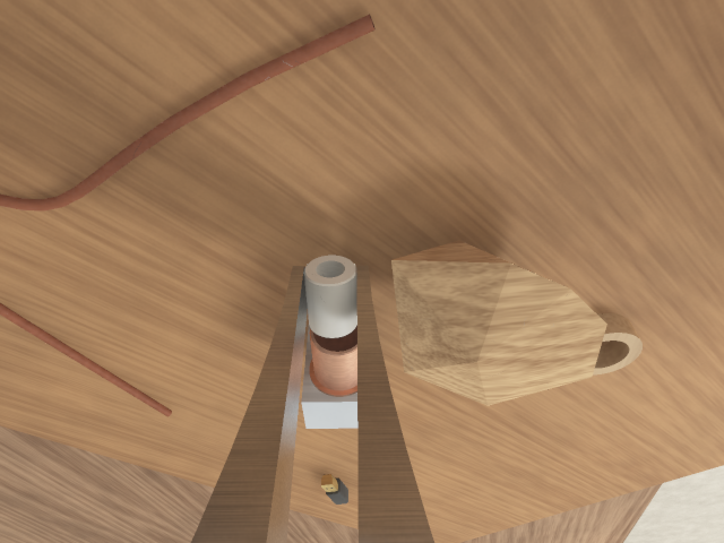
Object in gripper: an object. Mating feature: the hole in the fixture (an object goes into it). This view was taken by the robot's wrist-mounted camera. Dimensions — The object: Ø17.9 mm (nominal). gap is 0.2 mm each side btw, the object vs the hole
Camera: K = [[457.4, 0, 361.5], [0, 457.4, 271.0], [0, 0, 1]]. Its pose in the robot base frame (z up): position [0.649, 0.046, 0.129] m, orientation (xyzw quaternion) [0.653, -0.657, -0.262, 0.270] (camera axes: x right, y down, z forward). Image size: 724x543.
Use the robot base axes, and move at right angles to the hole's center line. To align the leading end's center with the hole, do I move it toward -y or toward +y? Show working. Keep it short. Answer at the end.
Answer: Move to the right ≈ 1.5 mm, along [0.00, -1.00, -0.08]
Move further from the camera ≈ -2.5 mm, along [0.00, 0.08, -1.00]
y: 1.5 × -1.0 + -2.5 × 0.08 = -1.7 mm
Answer: -y
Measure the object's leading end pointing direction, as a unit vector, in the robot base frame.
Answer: [-0.99, 0.00, 0.15]
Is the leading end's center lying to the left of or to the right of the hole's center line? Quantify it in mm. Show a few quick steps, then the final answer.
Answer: Leading end at (333, 320), hole at (338, 331)
Gap along the axis ≈ 3.0 mm
Pushed straight in, it lands at (333, 326)
Its miss has a component of 4.2 px to the left
Scale that way ≈ 2.71 px/mm
Offset = 4.2 / 2.71 = 1.5 mm
Answer: 1.5 mm left
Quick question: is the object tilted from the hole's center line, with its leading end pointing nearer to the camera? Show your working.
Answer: Leading end at (333, 320)
20 mm back along its center line: (330, 276)
If it were straight, that would be at (330, 282)
The difference has a component of 6.2 px further from the camera
At about 2.09 px/mm, that's 6.2 / 2.09 = 3.0 mm
Its rear end leans asin(3.0 / 20) = 9° that way, so its leading end points nearer to the camera
Answer: yes
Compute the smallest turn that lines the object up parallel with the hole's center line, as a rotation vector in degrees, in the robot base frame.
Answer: [0, -8, 0]
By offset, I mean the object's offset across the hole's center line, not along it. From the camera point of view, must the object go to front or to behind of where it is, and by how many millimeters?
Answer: To front, 2.5 mm
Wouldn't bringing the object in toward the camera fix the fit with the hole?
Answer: Yes
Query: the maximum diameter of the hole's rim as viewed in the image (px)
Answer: 50
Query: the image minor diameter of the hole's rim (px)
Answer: 39
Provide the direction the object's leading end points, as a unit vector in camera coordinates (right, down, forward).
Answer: [0.01, 0.81, 0.58]
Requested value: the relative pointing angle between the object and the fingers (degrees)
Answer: 97
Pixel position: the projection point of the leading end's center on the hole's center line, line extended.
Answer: (338, 326)
